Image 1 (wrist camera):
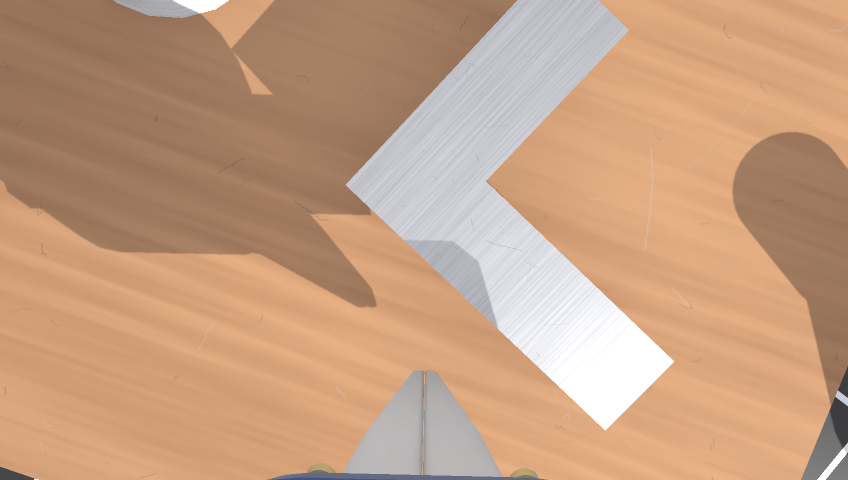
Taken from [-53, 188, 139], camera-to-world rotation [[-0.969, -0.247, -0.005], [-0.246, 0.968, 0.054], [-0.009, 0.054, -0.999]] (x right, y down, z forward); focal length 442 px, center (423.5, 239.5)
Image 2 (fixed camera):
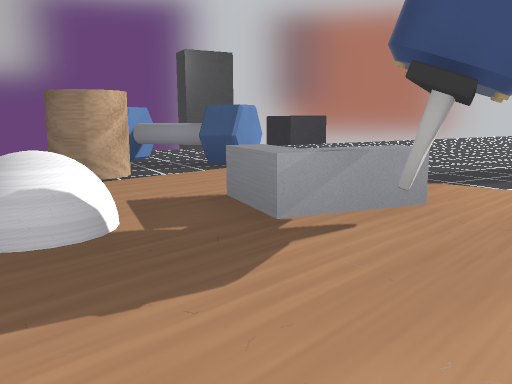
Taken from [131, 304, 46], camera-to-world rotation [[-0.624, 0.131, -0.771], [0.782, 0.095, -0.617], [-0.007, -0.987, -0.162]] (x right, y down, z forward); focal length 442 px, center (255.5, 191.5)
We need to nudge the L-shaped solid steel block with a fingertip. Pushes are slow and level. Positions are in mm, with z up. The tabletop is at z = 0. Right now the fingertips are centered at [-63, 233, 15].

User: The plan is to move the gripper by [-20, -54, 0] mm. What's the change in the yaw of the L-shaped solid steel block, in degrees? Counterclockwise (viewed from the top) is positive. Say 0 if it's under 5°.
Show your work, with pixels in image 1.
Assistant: The push goes from [424, 376] to [542, 211].
In image 1, it goes mostly up.
The center of mass is at [503, 204].
The push's line passes right of the center of mass.
Pushing up, right of the center of mass, turns it counterclockwise.
Answer: 25
